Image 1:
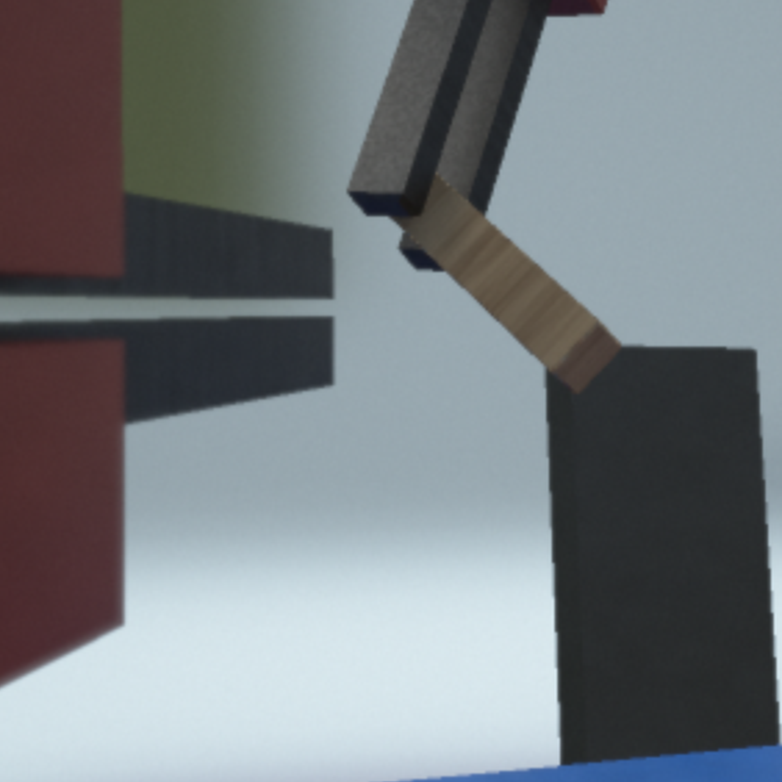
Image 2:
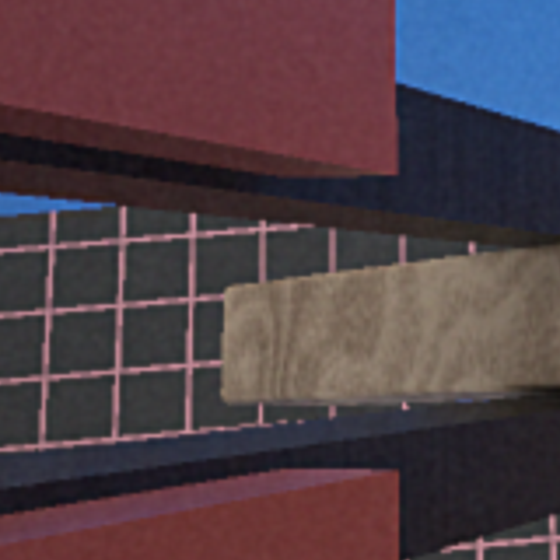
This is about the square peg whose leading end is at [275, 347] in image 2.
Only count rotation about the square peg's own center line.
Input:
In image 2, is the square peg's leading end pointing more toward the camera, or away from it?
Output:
Away
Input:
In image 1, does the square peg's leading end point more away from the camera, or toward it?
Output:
Toward
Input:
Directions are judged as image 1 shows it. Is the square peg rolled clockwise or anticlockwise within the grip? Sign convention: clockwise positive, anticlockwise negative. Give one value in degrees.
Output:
-4
